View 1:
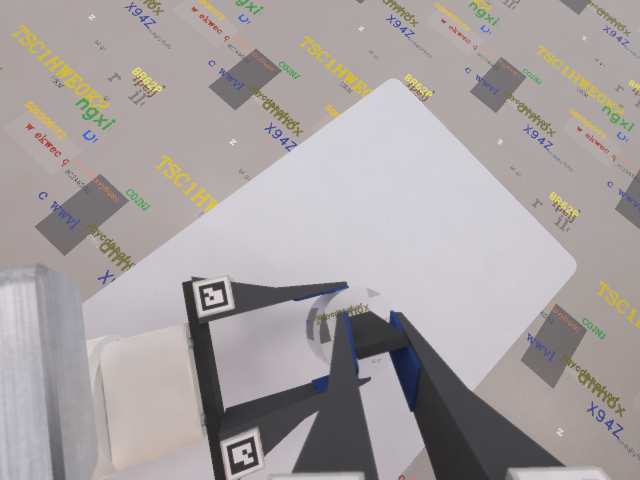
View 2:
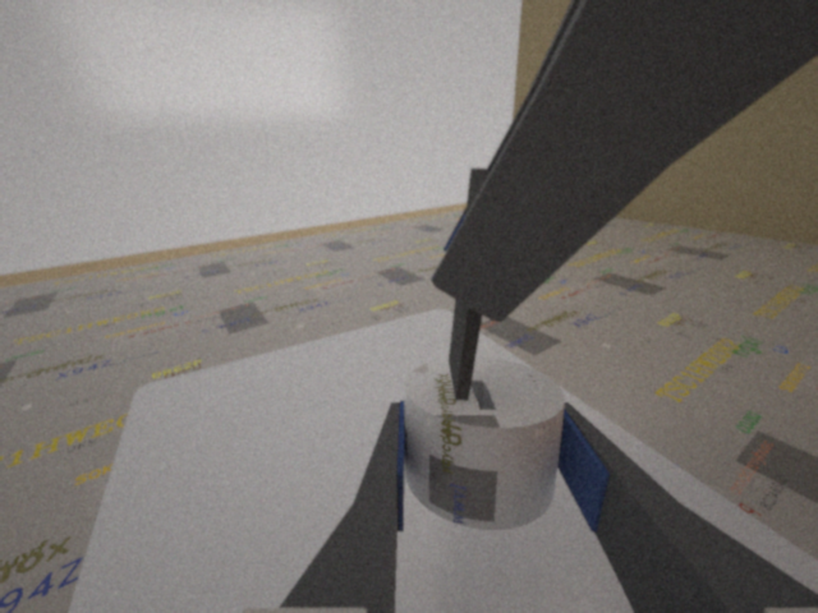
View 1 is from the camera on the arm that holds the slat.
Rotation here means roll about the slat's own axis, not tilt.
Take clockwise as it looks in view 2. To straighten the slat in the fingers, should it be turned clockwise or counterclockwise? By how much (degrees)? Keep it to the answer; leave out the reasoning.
14° clockwise
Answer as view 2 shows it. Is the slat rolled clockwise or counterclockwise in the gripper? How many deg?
14° counterclockwise
